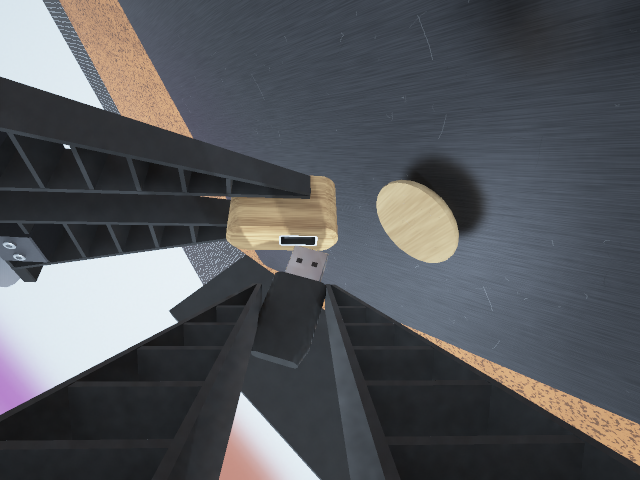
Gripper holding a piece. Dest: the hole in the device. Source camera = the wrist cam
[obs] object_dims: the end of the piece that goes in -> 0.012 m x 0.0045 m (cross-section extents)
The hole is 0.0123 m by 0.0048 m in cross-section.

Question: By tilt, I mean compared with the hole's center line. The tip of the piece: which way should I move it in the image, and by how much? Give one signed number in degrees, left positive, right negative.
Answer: 17°
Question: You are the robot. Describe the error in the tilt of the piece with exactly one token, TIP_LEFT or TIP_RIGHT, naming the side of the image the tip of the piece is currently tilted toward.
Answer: TIP_RIGHT
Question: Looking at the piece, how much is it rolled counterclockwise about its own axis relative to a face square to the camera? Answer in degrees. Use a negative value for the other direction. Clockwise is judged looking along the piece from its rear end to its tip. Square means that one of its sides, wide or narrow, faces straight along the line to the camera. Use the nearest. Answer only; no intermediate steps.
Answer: 9
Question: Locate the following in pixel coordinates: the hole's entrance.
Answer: (298, 240)
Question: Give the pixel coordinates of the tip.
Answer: (311, 252)
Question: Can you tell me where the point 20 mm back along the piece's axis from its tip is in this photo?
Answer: (293, 302)
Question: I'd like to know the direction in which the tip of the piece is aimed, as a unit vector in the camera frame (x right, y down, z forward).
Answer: [0.27, -0.78, 0.56]
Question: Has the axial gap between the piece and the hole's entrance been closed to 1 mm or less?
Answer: No
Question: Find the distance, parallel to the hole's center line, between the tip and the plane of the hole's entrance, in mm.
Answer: 6 mm
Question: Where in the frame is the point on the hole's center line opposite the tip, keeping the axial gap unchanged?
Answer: (297, 253)
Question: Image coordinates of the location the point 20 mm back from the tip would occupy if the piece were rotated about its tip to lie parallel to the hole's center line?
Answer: (311, 304)
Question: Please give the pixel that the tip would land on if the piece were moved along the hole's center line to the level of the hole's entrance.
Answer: (311, 239)
